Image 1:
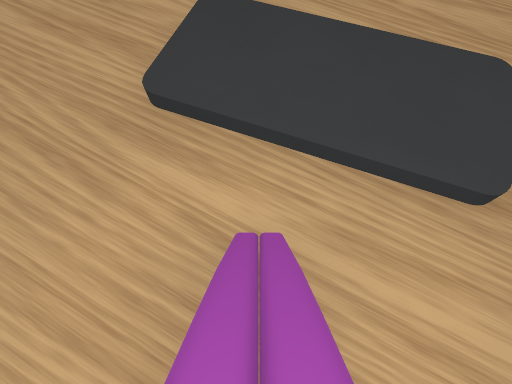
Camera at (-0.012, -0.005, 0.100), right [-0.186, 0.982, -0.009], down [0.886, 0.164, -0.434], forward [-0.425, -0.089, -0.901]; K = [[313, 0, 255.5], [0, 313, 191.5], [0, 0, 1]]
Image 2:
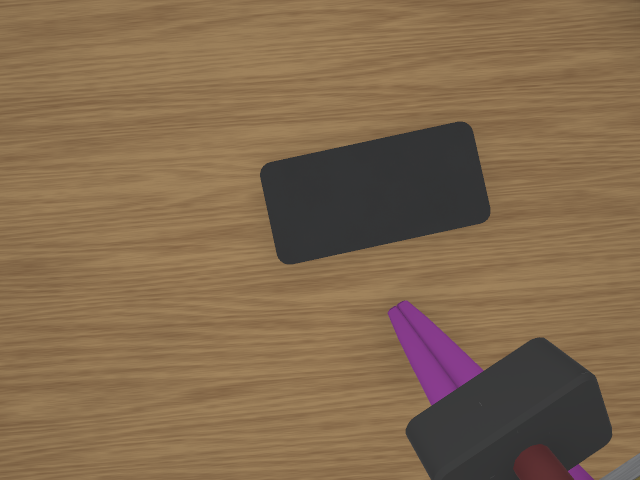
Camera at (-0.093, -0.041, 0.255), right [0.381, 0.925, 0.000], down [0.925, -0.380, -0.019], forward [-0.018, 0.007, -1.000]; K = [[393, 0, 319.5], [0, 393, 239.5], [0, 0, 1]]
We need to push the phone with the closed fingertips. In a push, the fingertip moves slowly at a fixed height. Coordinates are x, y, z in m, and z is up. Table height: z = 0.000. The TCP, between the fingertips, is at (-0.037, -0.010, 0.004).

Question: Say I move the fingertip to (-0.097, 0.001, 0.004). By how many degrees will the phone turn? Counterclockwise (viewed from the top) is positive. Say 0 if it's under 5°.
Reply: 0

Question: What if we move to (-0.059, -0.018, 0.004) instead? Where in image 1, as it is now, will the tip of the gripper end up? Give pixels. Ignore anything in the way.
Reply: (248, 186)
